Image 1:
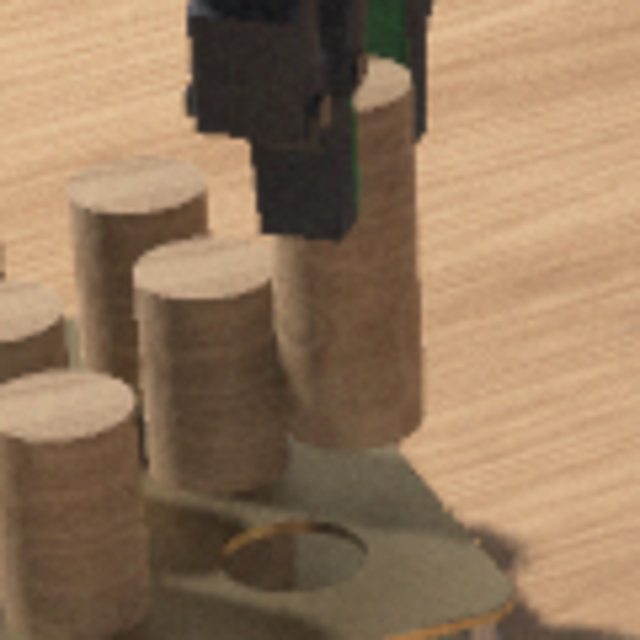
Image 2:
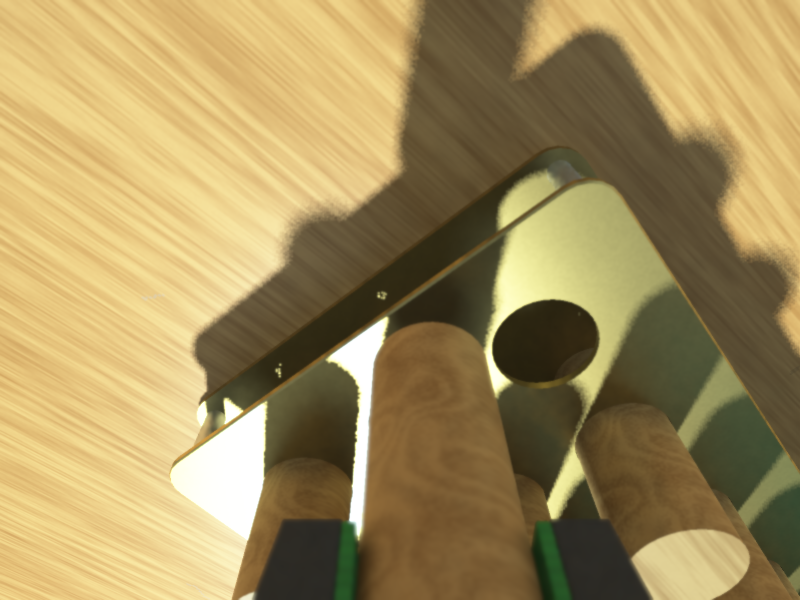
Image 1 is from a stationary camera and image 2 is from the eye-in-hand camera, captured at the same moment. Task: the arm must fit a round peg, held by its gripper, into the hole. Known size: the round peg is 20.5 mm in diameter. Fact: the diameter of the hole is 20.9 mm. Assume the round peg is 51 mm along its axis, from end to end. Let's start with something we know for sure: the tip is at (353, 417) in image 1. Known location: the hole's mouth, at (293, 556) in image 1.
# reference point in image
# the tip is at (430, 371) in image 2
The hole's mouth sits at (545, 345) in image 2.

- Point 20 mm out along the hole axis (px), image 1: (285, 428)
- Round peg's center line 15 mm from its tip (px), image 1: (348, 322)
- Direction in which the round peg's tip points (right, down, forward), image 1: [0.03, 0.87, 0.49]
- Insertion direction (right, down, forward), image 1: [0.04, 0.87, 0.49]
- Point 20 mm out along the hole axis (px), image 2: (572, 414)
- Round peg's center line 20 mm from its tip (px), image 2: (436, 453)
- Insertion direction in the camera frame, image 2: [0.00, -0.49, 0.87]
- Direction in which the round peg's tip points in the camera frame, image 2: [0.00, -0.49, 0.87]
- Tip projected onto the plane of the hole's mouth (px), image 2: (427, 339)
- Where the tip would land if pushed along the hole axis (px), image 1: (356, 482)
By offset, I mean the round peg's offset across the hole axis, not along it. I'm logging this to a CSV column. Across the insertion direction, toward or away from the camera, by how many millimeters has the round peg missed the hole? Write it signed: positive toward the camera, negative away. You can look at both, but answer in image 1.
-20.9
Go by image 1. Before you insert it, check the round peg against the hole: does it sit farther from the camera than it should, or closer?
Farther
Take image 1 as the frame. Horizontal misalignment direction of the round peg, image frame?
right
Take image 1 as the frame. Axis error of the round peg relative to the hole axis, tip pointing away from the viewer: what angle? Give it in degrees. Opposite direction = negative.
+0.1
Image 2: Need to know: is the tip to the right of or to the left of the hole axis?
Left
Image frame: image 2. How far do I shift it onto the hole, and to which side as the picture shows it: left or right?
21.7 mm to the right
